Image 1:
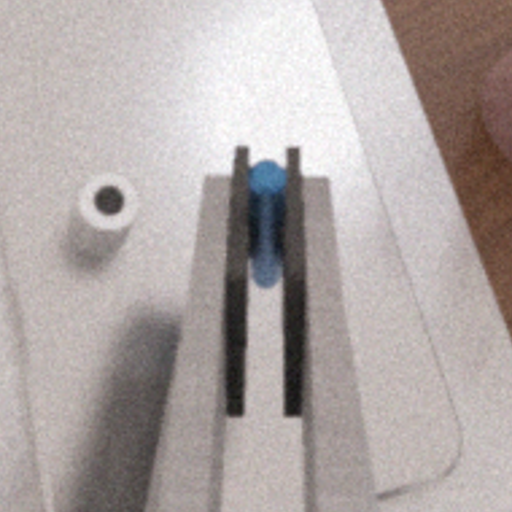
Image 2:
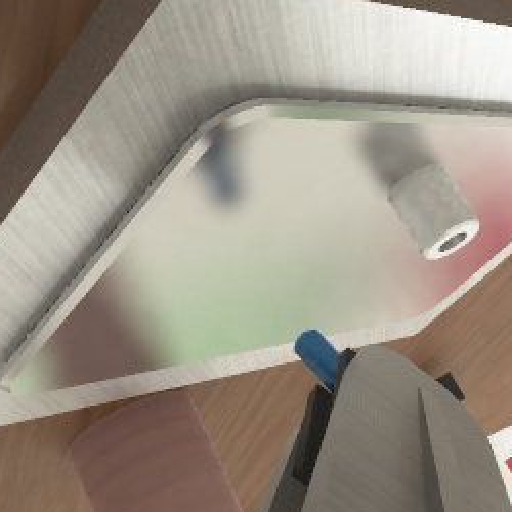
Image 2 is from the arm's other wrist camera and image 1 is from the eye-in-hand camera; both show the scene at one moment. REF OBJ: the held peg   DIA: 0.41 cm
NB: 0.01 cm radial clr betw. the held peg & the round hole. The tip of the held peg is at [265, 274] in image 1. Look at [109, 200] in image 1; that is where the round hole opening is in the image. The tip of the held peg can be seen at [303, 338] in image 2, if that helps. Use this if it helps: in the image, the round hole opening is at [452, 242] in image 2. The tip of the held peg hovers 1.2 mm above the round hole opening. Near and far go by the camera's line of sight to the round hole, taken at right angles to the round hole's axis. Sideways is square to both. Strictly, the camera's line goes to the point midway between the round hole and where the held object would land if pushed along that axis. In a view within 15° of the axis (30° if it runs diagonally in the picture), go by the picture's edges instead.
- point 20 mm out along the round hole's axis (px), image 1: [134, 138]
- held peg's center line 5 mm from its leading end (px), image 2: [328, 364]
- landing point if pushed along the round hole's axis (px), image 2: [299, 330]
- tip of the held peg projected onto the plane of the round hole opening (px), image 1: [263, 277]
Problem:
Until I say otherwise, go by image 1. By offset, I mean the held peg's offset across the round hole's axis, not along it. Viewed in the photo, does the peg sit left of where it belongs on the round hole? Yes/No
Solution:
No
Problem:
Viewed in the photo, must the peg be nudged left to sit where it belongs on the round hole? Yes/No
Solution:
Yes
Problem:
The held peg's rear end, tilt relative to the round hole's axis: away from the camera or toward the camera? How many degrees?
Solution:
toward, 9°
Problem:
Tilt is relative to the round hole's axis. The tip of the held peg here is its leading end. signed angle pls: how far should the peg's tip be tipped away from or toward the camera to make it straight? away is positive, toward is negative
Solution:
-9°
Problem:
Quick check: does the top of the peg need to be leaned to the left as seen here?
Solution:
No.
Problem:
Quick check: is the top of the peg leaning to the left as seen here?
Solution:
Yes.
